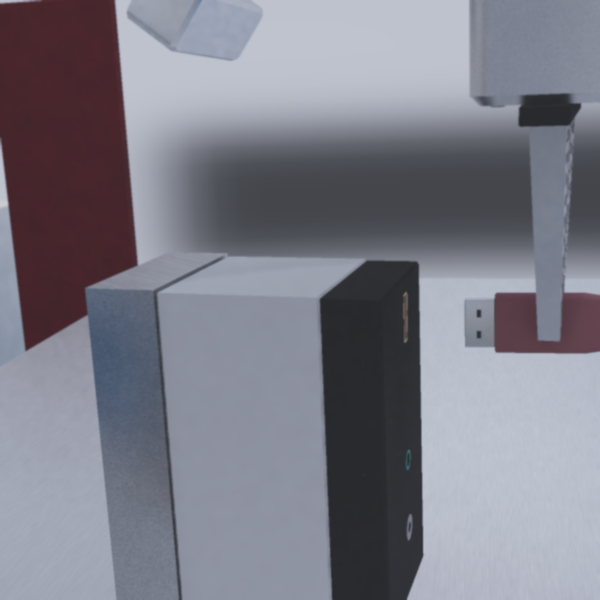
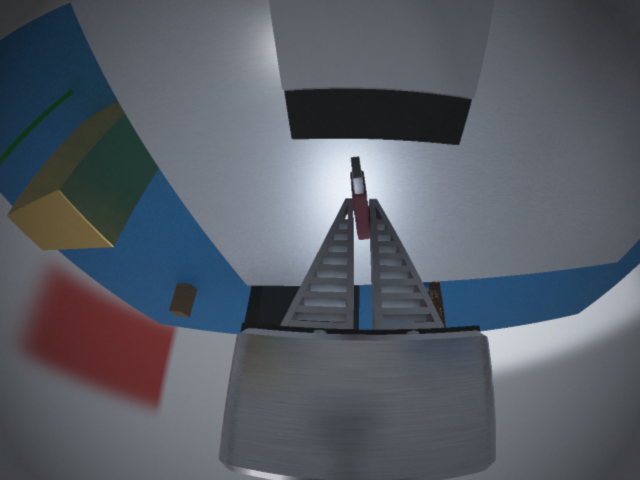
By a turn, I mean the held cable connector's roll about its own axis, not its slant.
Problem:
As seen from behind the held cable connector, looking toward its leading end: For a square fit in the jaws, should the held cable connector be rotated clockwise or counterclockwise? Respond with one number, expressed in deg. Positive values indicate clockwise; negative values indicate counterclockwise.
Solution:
-3
